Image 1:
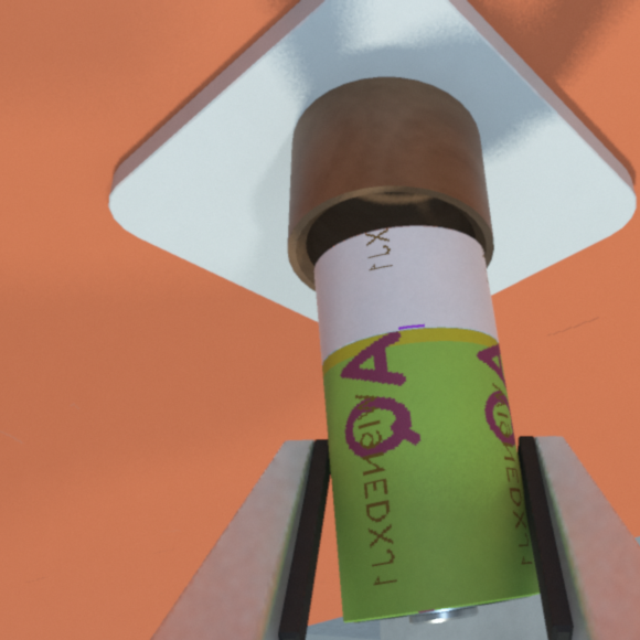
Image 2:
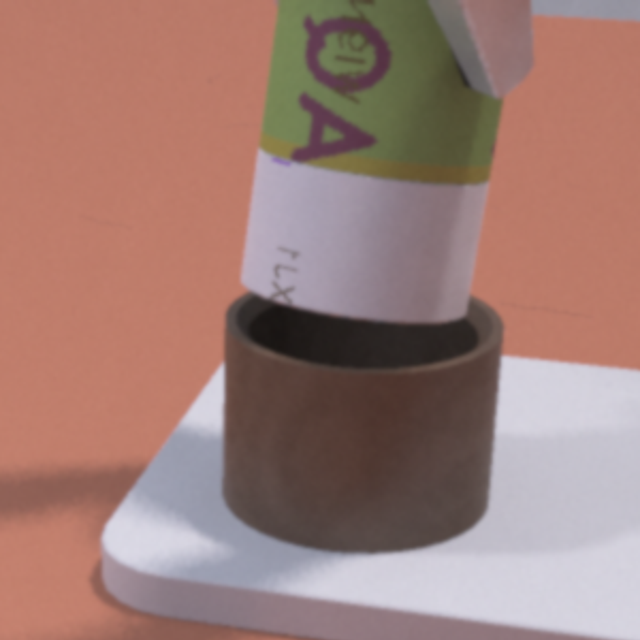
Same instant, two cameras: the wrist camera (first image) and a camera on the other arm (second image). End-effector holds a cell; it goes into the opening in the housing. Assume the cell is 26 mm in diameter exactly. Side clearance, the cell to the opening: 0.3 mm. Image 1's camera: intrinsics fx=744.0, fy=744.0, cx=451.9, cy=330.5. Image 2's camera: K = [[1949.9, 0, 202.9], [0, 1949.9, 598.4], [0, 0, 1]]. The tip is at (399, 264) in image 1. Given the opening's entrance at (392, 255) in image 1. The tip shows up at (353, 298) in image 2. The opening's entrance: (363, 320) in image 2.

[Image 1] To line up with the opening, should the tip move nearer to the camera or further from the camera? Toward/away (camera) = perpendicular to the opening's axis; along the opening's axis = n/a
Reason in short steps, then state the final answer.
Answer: Image 1: tip at (399, 264), opening at (392, 255)
Image 2: tip at (353, 298), opening at (363, 320)
Let g be the gap along the axis, d the offset away from image 1's camera, and s the offset to the right in image 1
s ≈ 1.1 mm
In image 1 it looks 1.5 mm out along the axis: 0.8 g + 0.59 d = 1.5
In image 2 it looks -1.3 mm across the axis (right is positive): 0.79 d - 0.61 s = -1.3
Solving: g = 2.5 mm, d = -0.8 mm
So: further
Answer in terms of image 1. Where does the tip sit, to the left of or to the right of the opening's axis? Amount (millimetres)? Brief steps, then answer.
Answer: Tip at (399, 264), opening at (392, 255)
Gap along the axis ≈ 2.5 mm
Pushed straight in, it lands at (399, 251)
Its miss has a component of 7.1 px to the right
Scale that way ≈ 6.45 px/mm
Offset = 7.1 / 6.45 = 1.1 mm
So: 1.1 mm right
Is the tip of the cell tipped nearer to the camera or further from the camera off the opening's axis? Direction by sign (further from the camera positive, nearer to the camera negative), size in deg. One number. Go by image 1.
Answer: -11
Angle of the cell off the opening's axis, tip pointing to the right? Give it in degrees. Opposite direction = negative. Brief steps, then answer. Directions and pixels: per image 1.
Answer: Tip at (399, 264)
50 mm back along its center line: (443, 609)
If it were straight, that would be at (417, 605)
The difference has a component of 27.4 px to the right
At about 7.99 px/mm, that's 27.4 / 7.99 = 3.4 mm
Its rear end leans asin(3.4 / 50) = 4° that way, so its tip points to the left
So: -4
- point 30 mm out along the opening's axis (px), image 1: (400, 434)
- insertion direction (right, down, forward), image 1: [-0.08, -0.86, 0.51]
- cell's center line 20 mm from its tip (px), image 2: (380, 120)
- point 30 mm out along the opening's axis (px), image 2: (377, 56)
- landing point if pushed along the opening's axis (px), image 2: (352, 318)
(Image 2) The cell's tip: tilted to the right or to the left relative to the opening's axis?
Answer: left
